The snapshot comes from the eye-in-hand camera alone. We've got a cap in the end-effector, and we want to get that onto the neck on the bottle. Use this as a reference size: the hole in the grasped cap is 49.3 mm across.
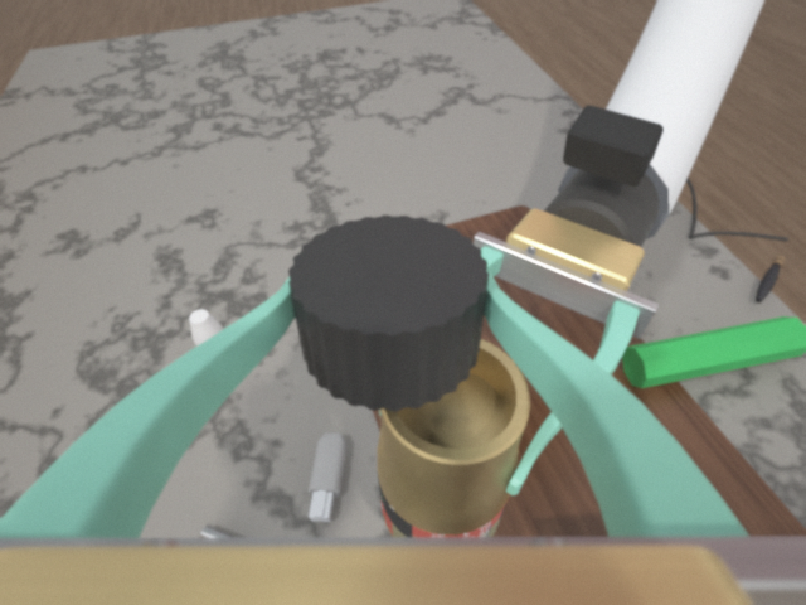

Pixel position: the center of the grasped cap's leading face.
(391, 340)
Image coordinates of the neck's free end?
(454, 391)
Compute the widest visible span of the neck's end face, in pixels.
146 px
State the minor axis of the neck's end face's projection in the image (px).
125 px
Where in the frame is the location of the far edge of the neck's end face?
(453, 333)
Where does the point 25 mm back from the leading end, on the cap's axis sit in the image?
(389, 274)
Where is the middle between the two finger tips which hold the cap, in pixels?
(391, 283)
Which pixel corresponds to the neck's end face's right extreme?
(527, 394)
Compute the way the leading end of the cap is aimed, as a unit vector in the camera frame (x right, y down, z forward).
[0.01, 0.76, 0.65]
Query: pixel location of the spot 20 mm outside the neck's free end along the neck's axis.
(458, 354)
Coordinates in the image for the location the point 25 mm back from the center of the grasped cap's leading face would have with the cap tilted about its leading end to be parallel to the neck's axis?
(388, 284)
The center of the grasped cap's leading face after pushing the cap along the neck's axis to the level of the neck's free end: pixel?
(392, 369)
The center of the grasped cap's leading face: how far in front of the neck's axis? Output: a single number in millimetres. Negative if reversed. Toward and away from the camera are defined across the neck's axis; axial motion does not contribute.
-7
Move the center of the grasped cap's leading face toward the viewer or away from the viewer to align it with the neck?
Toward
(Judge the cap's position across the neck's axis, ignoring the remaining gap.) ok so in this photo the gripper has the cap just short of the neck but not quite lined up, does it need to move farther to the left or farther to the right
farther to the right
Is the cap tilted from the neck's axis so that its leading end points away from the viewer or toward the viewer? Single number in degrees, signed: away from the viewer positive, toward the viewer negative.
-9
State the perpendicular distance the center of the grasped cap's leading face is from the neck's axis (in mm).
21 mm
